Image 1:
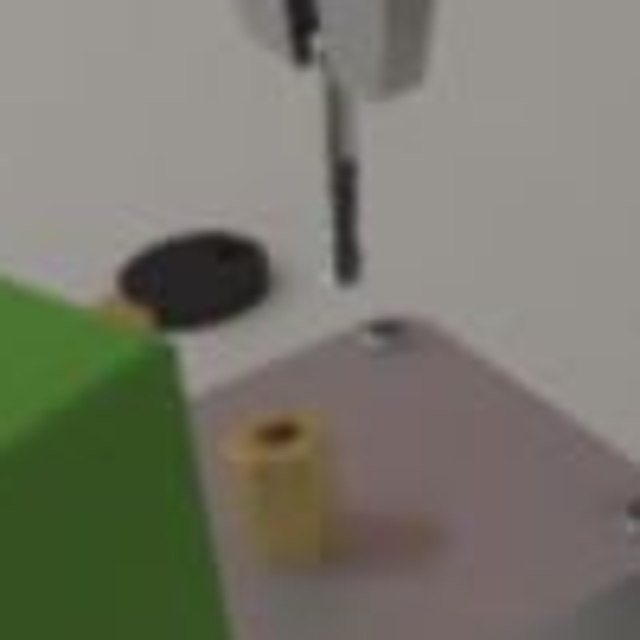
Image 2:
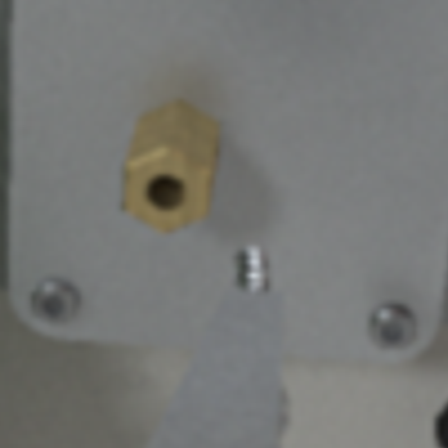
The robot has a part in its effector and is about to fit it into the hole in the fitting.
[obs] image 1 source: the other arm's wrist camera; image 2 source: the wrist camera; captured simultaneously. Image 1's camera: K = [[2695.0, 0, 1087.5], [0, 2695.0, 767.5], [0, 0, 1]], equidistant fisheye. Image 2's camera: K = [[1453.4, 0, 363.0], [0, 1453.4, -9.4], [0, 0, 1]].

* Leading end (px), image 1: (345, 282)
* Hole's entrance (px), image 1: (277, 433)
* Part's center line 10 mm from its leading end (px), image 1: (341, 182)
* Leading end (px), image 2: (250, 259)
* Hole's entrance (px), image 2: (166, 192)
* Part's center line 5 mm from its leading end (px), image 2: (252, 287)
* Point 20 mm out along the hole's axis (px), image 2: (141, 300)
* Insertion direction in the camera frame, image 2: [-0.01, -0.36, 0.93]
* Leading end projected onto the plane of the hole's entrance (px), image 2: (257, 197)
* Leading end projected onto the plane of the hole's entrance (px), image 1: (360, 394)
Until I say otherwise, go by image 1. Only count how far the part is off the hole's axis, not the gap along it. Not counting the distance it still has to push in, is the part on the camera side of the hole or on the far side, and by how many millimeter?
On the far side, 4.5 mm.
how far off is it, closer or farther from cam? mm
farther, 4.5 mm
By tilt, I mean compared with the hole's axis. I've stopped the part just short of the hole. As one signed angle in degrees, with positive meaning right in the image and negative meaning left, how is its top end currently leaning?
5°
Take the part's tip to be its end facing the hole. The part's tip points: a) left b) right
a
